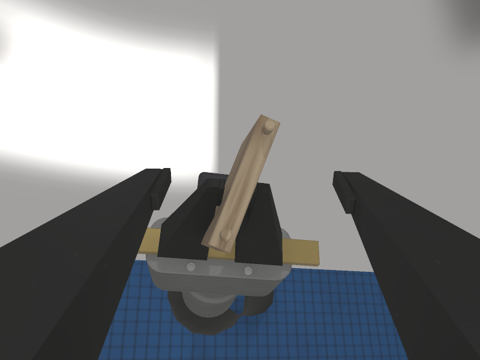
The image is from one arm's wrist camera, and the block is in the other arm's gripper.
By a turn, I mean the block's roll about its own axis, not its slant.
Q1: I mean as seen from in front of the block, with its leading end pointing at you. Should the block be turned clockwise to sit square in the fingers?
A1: no
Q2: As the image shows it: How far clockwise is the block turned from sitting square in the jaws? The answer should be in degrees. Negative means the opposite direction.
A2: 17
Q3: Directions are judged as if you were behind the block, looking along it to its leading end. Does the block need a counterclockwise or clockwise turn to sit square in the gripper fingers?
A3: clockwise
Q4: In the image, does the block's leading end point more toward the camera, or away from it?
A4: toward
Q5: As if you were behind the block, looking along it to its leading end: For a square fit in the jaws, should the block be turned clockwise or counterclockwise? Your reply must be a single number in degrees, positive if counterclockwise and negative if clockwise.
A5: -17
